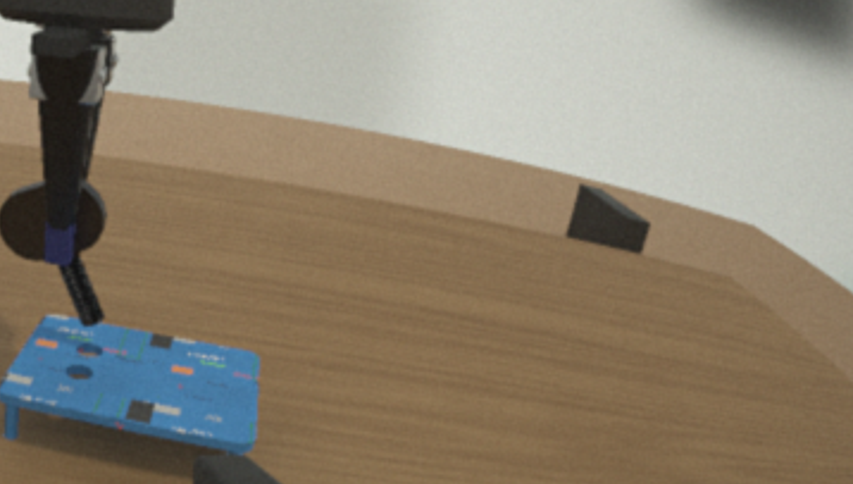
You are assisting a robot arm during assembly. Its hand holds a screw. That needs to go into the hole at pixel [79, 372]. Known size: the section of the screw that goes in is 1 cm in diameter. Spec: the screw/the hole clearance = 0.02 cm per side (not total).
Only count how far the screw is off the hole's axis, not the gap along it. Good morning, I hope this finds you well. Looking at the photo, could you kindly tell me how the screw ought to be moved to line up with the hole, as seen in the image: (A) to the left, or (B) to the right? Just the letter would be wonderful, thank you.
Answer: A
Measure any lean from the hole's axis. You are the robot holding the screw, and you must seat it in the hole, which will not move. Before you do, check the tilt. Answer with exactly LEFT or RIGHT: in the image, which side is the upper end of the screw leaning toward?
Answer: LEFT
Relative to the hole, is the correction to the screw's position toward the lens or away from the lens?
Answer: Toward the lens
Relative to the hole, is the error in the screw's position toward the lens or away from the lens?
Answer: Away from the lens
